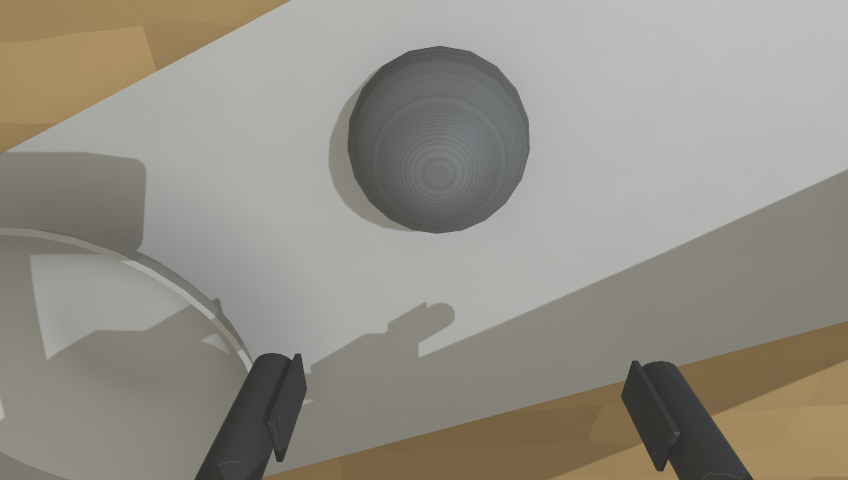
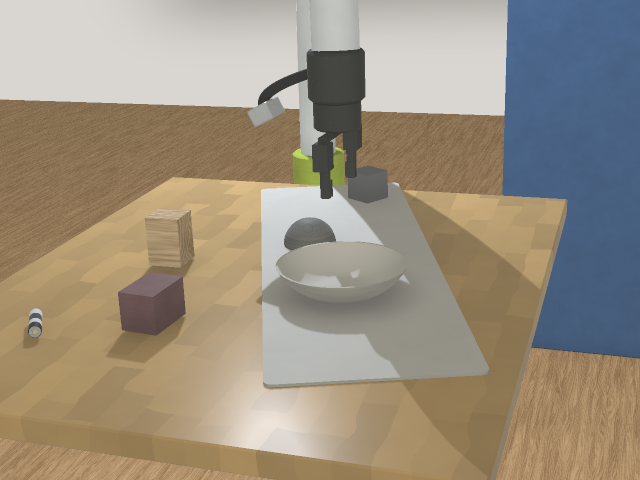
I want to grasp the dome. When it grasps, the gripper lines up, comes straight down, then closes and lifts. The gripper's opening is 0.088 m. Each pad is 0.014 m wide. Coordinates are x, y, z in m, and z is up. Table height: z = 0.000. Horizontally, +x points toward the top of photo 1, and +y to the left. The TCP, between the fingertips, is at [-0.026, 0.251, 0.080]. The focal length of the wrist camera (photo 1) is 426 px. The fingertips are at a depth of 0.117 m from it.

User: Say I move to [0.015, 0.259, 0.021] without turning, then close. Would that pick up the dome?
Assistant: No.

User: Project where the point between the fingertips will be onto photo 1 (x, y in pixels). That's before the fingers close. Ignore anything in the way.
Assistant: [437, 165]
